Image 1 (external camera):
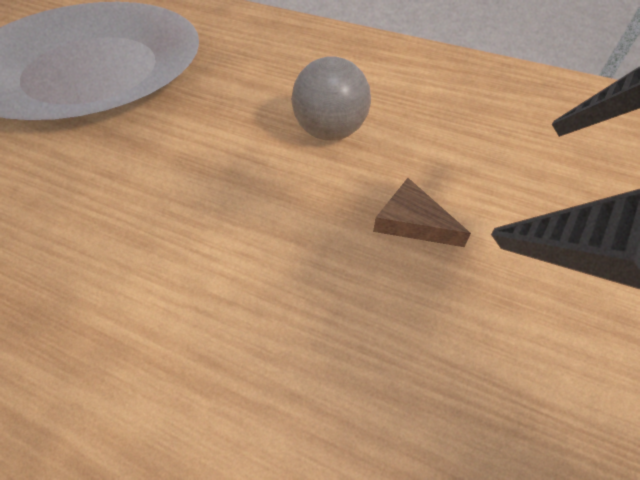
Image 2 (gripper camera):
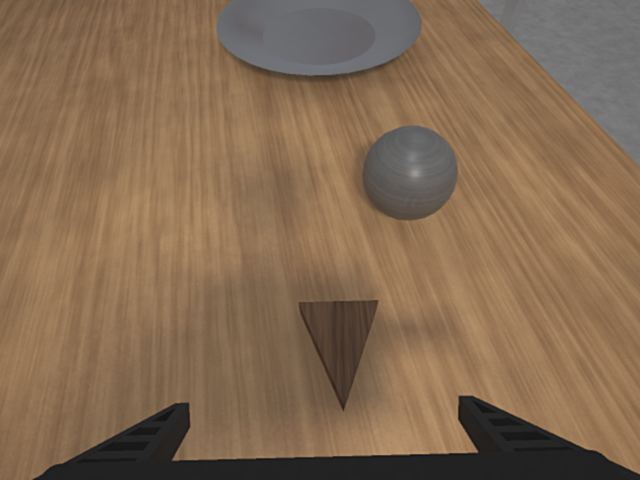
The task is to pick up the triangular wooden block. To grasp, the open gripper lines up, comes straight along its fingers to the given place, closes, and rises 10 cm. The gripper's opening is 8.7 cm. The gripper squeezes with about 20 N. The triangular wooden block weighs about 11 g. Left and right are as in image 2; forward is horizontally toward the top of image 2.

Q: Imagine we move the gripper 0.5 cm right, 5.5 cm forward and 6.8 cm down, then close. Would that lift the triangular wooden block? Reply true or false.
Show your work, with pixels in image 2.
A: Open fingertips: (254, 331) and (411, 327)
Their height above the table: 0.9 cm
Way in: clear.
The fingers overlap it by 1.0 cm from their tips.
Width at the pads: 3.5 cm
Once gripped, the pads press on it about 20° from head-on.
Weight: about 11 g
Center of mass: (340, 337)
The pads can hold that.
Answer: true

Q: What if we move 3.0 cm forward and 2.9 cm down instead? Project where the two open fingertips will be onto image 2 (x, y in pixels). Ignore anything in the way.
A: (223, 353) and (424, 348)

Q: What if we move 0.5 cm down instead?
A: (193, 417) and (454, 410)
